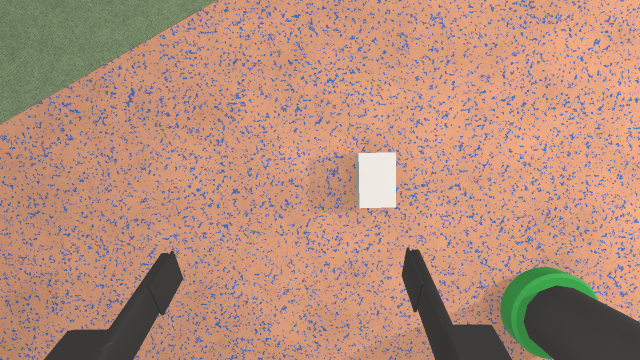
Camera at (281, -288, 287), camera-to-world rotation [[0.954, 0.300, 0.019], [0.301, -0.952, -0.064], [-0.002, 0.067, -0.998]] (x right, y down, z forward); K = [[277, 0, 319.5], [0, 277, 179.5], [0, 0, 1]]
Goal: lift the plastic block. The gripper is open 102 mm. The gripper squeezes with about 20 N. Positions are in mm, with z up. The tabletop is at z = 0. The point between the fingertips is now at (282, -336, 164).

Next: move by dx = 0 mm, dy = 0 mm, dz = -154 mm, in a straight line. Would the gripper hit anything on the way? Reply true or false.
true

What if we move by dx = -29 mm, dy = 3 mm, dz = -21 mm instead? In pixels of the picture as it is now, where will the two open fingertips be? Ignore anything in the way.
(147, 228) and (340, 226)

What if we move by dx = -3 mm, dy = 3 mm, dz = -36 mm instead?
(207, 235) and (382, 232)

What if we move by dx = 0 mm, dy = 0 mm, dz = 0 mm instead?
(178, 265) and (403, 262)

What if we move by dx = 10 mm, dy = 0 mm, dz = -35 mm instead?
(225, 247) and (401, 244)
